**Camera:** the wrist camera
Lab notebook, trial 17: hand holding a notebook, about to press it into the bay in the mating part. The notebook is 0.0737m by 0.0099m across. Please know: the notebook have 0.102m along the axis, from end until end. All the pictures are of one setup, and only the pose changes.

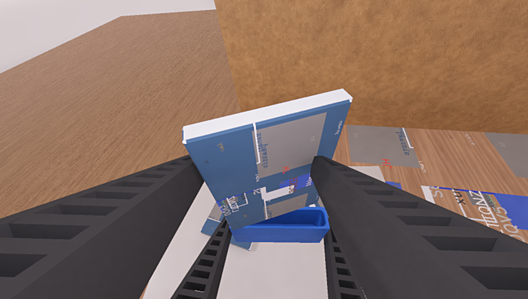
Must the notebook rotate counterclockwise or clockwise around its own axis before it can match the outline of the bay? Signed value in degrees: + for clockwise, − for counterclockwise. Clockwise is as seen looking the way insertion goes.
18
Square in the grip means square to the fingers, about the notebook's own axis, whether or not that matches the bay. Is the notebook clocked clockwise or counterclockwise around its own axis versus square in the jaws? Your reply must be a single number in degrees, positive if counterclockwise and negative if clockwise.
18
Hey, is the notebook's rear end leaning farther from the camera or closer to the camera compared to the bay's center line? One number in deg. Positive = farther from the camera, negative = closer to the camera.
0

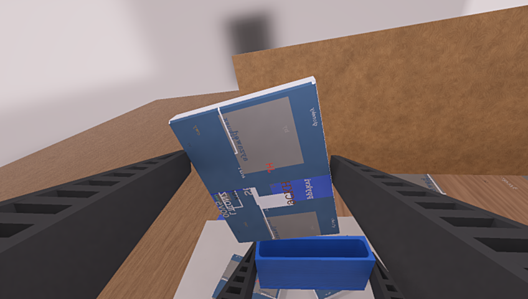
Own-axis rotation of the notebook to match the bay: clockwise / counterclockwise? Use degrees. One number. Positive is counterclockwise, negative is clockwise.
3
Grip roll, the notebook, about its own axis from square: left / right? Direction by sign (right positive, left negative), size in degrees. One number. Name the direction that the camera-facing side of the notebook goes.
-6

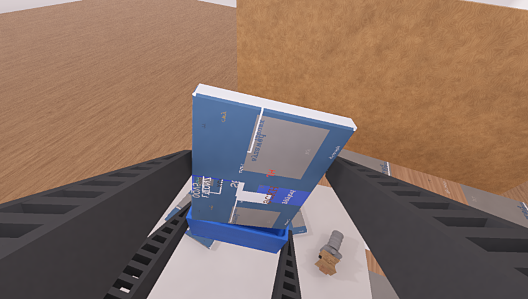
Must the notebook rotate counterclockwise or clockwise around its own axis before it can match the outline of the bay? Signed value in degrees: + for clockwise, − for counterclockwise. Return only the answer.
9
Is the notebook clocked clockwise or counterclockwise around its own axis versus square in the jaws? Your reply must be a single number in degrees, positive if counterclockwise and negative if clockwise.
2
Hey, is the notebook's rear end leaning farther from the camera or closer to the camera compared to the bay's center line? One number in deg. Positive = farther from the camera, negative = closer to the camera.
7

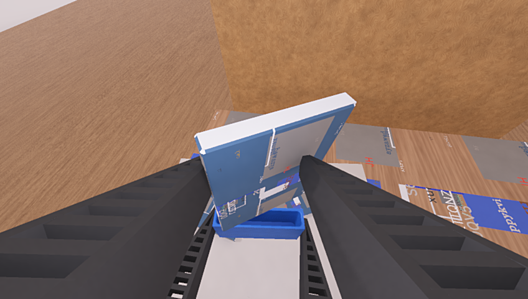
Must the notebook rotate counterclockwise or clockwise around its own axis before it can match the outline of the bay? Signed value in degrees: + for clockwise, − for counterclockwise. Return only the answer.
28
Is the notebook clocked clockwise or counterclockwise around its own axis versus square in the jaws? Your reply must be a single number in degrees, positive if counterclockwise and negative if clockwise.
28
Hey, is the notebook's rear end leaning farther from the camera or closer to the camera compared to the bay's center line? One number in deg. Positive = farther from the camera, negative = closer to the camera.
1

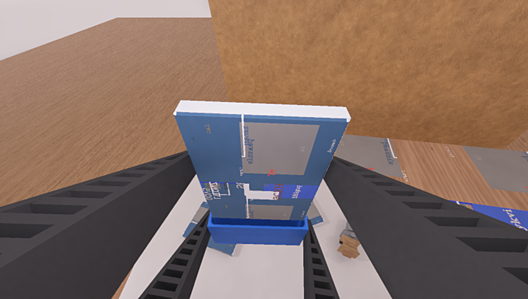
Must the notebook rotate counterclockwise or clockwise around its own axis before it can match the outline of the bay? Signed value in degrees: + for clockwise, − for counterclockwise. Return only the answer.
0
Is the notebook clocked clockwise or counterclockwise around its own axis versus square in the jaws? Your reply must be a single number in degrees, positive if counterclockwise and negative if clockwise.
0
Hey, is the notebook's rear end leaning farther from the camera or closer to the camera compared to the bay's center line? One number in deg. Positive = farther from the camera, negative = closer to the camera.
0

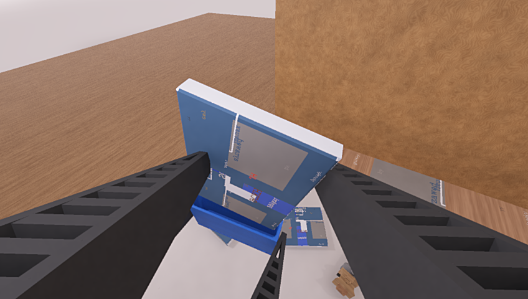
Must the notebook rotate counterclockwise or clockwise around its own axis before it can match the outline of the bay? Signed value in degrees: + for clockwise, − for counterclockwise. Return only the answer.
1
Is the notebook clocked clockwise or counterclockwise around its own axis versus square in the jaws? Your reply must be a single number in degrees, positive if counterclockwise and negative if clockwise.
-20
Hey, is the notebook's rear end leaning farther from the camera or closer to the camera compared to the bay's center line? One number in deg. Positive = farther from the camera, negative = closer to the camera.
-8

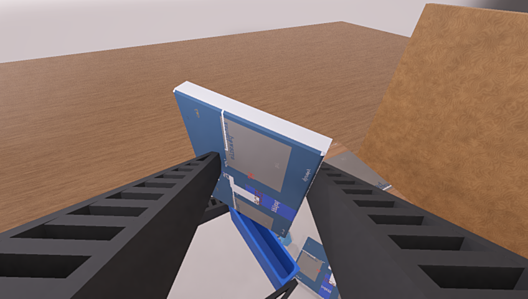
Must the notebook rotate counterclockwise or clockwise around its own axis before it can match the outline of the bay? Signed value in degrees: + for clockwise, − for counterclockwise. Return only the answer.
25
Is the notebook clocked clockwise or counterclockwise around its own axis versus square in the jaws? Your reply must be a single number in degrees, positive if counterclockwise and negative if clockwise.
-28
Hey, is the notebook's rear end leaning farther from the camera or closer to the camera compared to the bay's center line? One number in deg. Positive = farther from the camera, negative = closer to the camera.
-3
